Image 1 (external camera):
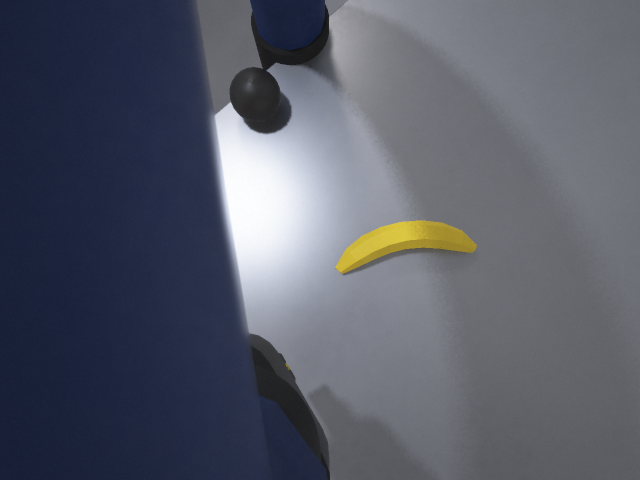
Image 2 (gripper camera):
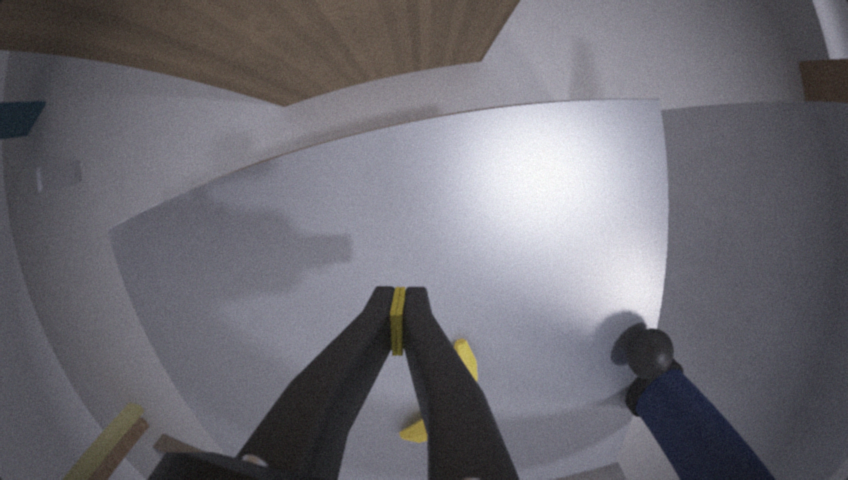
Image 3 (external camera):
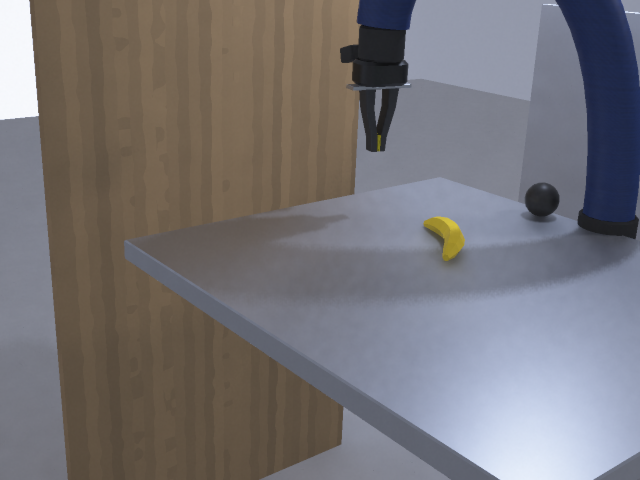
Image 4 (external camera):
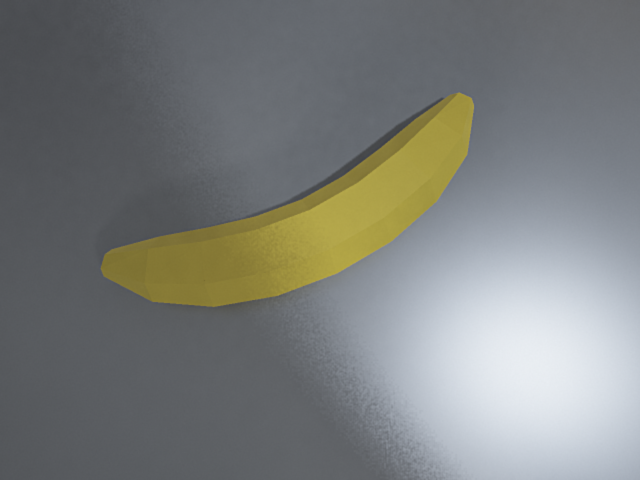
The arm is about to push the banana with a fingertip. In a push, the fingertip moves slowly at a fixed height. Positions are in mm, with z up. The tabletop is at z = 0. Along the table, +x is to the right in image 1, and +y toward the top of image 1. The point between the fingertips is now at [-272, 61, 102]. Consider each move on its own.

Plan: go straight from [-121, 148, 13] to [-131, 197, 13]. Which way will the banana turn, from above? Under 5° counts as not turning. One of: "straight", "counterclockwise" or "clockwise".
counterclockwise

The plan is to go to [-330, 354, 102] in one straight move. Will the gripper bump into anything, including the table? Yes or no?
No
